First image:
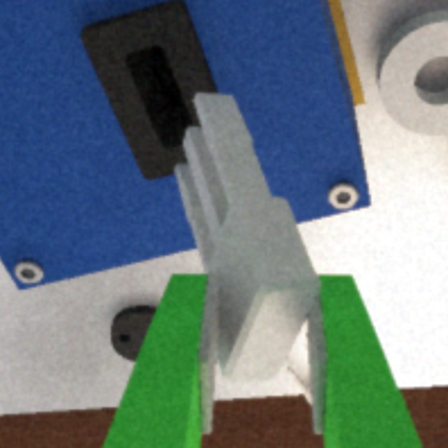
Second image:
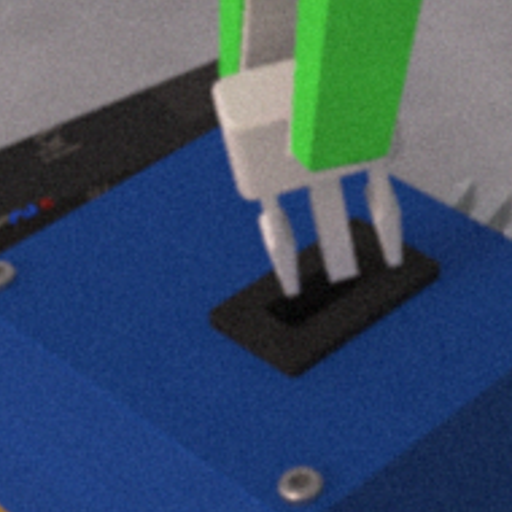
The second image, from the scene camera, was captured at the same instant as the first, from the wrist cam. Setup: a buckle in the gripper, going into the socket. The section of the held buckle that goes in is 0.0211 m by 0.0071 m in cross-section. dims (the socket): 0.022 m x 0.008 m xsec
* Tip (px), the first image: [202, 134]
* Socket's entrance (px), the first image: [162, 98]
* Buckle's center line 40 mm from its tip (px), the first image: [258, 299]
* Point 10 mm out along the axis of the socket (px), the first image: [157, 123]
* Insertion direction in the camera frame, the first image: [0.00, -0.61, 0.79]
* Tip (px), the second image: [339, 261]
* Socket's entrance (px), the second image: [325, 286]
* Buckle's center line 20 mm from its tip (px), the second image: [324, 190]
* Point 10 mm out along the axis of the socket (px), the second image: [321, 238]
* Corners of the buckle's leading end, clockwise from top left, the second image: [276, 259], [390, 227], [402, 263], [286, 296]
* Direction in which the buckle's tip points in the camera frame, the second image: [0.09, 0.61, 0.78]
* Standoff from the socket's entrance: 11.7 mm
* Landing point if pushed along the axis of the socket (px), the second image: [343, 318]
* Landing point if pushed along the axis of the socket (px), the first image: [206, 105]
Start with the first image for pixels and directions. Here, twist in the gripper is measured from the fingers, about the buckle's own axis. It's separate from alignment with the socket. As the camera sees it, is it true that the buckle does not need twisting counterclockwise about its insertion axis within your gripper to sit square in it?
No
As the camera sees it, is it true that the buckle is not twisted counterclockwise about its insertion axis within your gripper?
Yes
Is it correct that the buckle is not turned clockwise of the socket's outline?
No
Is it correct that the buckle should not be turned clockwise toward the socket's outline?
Yes
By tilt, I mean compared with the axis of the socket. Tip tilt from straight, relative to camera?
8.8° toward the camera.
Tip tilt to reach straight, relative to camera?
8.8° away from the camera.
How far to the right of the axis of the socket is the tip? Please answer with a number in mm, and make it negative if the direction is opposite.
8.7
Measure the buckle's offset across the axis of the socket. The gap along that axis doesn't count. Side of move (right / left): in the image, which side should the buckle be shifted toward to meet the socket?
Left
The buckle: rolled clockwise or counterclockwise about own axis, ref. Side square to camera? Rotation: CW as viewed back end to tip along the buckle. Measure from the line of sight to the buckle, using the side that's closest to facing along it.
Clockwise
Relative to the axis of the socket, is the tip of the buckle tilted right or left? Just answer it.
Left
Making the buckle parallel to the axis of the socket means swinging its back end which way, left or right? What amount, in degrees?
Left, 17.3°
